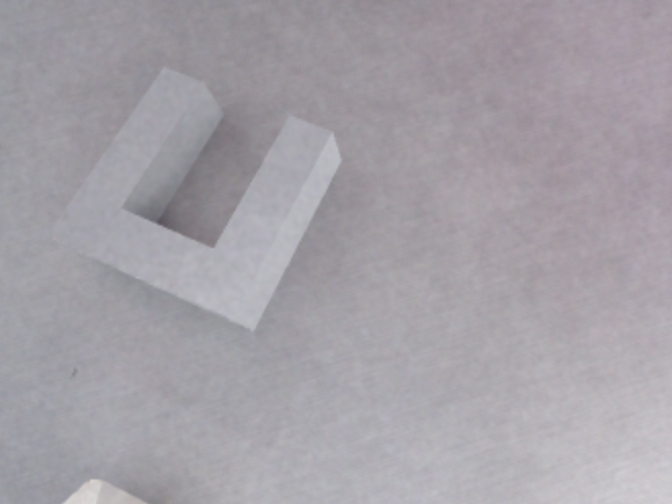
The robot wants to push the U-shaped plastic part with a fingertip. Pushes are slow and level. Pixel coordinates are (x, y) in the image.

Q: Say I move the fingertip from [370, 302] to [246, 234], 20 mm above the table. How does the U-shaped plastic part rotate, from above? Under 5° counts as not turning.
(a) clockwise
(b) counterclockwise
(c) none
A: c

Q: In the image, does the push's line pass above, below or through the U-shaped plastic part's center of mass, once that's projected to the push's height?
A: Through it

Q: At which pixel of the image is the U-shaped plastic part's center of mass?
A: [199, 207]
